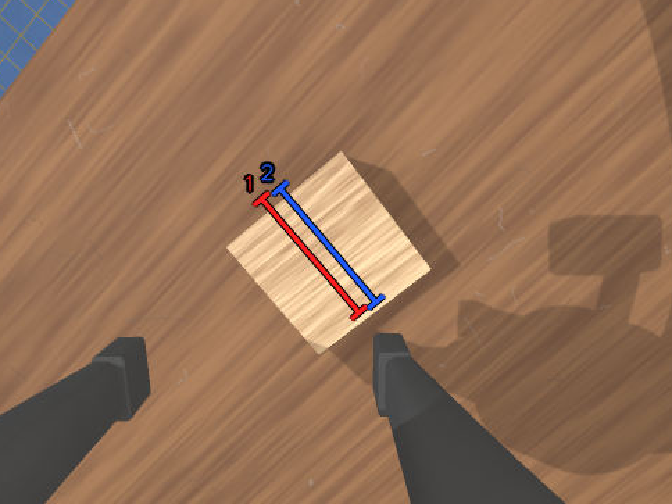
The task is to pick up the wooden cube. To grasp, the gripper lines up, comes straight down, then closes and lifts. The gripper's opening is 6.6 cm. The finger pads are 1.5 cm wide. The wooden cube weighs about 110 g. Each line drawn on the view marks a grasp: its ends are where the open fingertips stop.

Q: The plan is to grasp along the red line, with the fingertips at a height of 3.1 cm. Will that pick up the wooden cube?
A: Yes
